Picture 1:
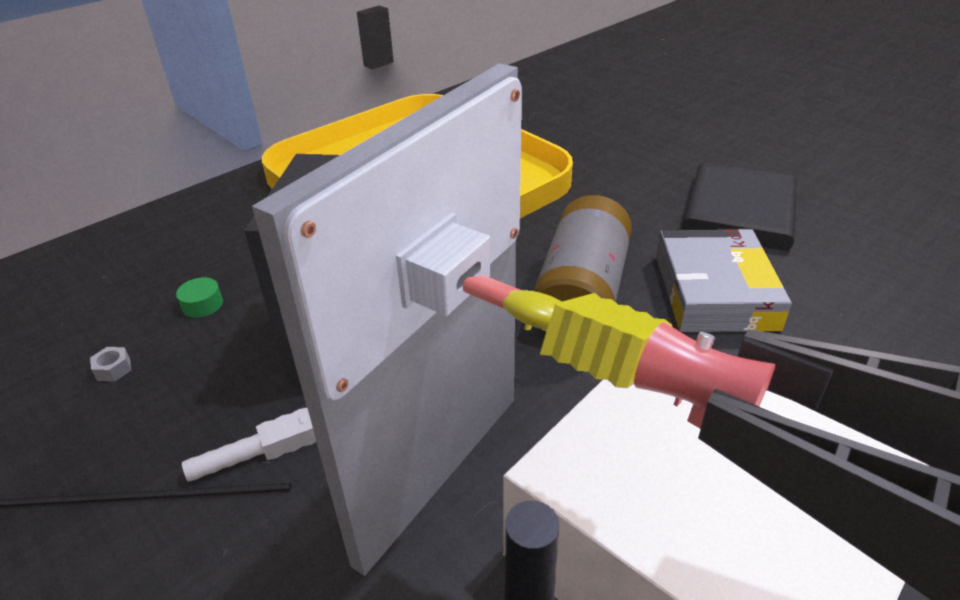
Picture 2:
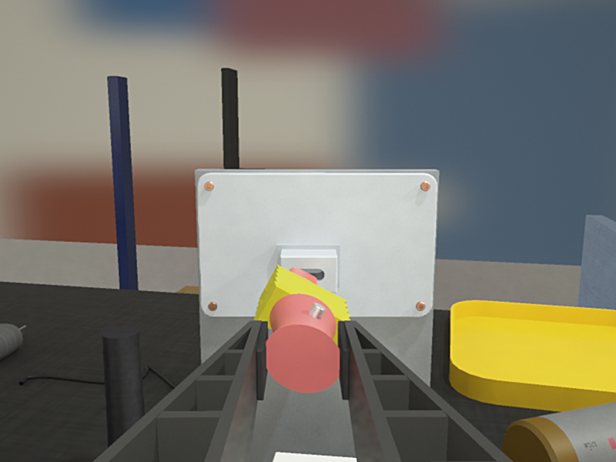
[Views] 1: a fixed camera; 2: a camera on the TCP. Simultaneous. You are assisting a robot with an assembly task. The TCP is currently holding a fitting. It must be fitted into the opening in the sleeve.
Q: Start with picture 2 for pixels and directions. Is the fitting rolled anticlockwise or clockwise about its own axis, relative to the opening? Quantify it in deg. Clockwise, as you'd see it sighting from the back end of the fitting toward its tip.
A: Clockwise, 28 deg

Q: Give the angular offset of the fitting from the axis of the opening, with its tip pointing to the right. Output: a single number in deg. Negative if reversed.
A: 0

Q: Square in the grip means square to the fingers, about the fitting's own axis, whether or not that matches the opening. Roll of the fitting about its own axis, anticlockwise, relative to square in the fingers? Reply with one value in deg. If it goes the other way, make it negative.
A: -28

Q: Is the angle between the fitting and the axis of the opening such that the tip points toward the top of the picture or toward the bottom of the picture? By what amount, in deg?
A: 0 deg
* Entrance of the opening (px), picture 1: x=469, y=275
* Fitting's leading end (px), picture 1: x=473, y=283
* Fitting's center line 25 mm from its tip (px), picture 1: x=546, y=312
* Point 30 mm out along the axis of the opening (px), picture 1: x=555, y=310
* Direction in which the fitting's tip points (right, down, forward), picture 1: [-0.83, -0.34, 0.45]
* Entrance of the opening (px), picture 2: x=308, y=274
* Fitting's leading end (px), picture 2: x=303, y=276
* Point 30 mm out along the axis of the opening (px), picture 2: x=309, y=295
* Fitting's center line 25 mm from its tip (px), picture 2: x=303, y=294
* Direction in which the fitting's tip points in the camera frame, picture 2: [-0.01, -0.18, 0.98]
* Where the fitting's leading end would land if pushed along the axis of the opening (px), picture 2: x=303, y=274
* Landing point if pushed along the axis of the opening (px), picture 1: x=464, y=279
